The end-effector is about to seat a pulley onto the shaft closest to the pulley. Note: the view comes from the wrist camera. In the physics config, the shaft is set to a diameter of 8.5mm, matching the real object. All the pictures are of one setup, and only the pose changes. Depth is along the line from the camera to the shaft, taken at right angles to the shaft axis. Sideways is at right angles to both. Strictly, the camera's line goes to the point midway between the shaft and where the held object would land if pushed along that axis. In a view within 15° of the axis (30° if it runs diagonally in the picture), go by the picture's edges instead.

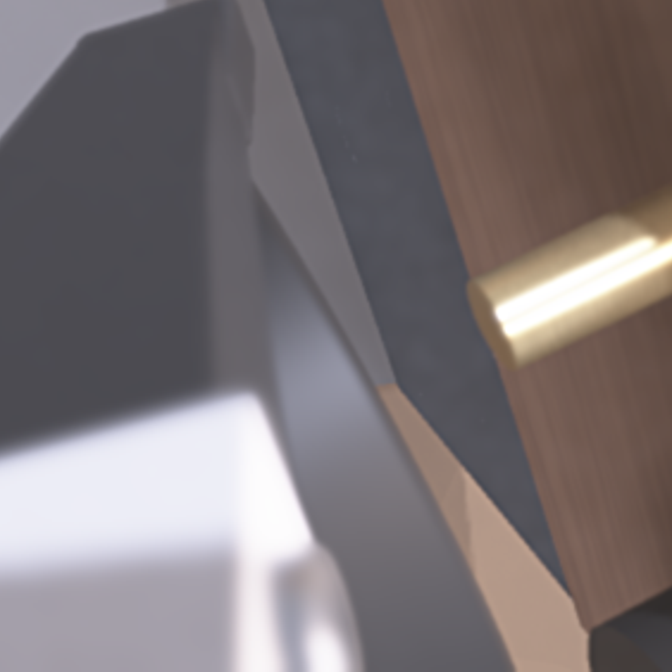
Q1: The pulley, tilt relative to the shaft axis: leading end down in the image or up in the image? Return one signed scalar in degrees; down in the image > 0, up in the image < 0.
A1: -3
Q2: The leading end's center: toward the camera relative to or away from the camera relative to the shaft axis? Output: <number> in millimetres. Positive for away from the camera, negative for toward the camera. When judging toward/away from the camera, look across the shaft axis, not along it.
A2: +1
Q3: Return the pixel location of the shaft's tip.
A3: [491, 325]
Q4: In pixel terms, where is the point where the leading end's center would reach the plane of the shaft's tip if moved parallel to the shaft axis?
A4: [495, 338]
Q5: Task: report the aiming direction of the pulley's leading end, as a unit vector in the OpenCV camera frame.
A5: [0.88, -0.46, 0.12]

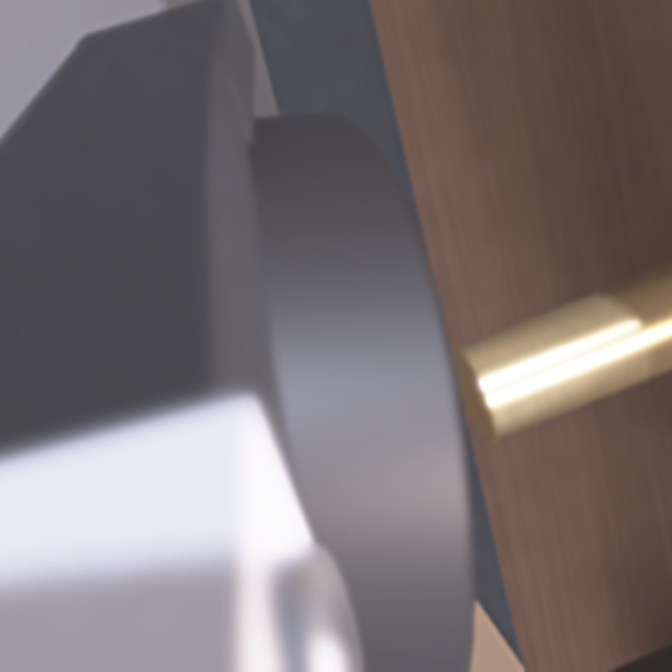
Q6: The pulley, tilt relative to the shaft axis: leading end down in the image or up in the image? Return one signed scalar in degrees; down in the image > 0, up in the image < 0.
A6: +14
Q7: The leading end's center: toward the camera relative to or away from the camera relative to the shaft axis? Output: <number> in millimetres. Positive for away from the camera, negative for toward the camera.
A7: 0
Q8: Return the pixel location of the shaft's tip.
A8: [473, 395]
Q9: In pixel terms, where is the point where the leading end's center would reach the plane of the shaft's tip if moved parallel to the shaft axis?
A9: [474, 397]
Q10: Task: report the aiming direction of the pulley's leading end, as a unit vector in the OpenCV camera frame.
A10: [0.97, -0.06, 0.25]

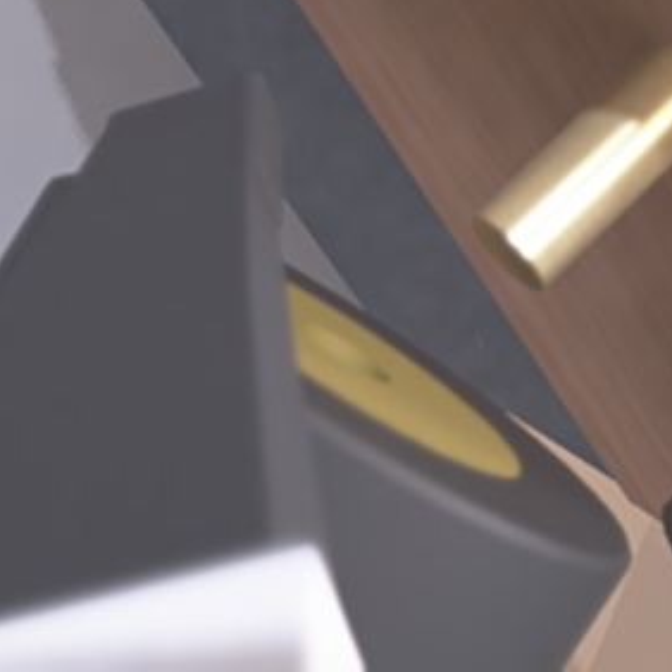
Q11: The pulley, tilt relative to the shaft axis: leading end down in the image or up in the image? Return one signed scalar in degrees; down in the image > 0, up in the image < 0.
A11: -13
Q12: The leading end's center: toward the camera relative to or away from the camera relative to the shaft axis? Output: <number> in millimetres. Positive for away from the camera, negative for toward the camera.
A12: +1
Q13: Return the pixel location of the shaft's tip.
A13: [506, 253]
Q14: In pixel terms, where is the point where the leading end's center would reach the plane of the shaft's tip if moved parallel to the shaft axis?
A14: [476, 225]
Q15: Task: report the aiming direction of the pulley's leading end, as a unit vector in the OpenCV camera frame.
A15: [0.53, -0.84, -0.05]
